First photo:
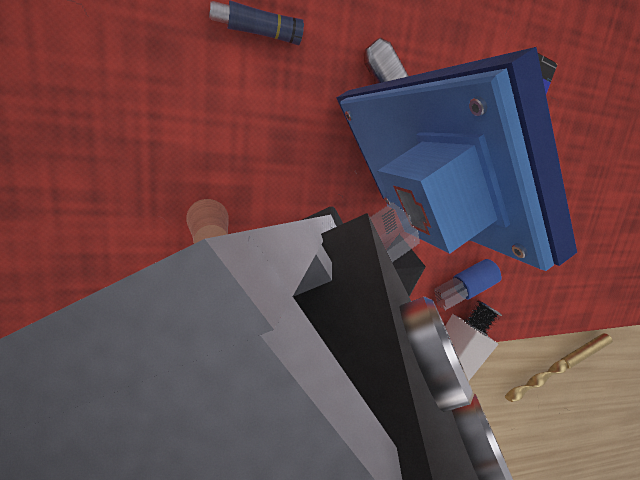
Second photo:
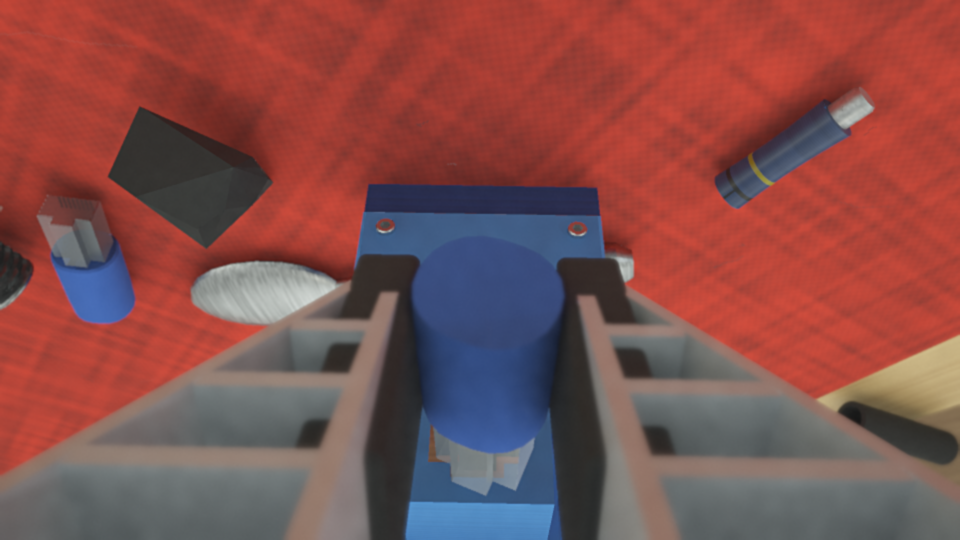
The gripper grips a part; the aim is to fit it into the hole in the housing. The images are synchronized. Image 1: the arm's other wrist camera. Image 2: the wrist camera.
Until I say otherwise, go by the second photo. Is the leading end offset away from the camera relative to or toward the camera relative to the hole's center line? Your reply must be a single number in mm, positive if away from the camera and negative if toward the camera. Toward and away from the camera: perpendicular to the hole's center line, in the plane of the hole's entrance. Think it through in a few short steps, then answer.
The second photo: leading end at (485, 453), hole at (478, 433)
The first photo: leading end at (404, 224), hole at (411, 210)
Let g be the gap along the axis, d the offset away from the second photo's camera, and s the offset to the right in the second photo
s ≈ 1.0 mm
In the second photo it looks -2.7 mm out along the axis: 0.45 g + 0.89 d - 0.01 s = -2.7
In the first photo it looks 3.3 mm out along the axis: 0.93 g + 0.32 d - 0.18 s = 3.3
Solving: g = 5.8 mm, d = -5.9 mm
Final answer: -5.9
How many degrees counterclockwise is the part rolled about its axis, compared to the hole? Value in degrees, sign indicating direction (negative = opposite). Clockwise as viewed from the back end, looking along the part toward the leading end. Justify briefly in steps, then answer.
Across its leading end, its midline runs from (446, 438) to (524, 469)
Matched to the hole, that would run from (442, 453) to (527, 454)
So it's rolled about 22° clockwise
Final answer: -22
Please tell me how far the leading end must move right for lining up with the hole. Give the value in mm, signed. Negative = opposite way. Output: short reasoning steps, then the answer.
Leading end at (485, 453), hole at (478, 433)
Gap along the axis ≈ 5.8 mm
Pushed straight in, it lands at (484, 471)
Its miss has a component of 7.0 px right
Scale that way ≈ 6.87 px/mm
Offset = 7.0 / 6.87 = 1.0 mm
Final answer: -1.0
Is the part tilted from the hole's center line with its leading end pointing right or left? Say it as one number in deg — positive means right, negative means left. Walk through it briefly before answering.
Leading end at (485, 453)
30 mm back along its center line: (487, 331)
If it were straight, that would be at (487, 331)
The difference has a component of 0.0 px right
At about 9.39 px/mm, that's 0.0 / 9.39 = 0.0 mm
Its back end leans asin(0.0 / 30) = 0° that way
Final answer: 0
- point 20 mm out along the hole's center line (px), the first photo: (351, 251)
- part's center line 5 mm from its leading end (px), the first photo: (388, 235)
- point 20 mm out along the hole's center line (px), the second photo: (478, 362)
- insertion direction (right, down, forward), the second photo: [0.00, 0.62, 0.78]
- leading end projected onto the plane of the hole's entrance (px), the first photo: (423, 211)
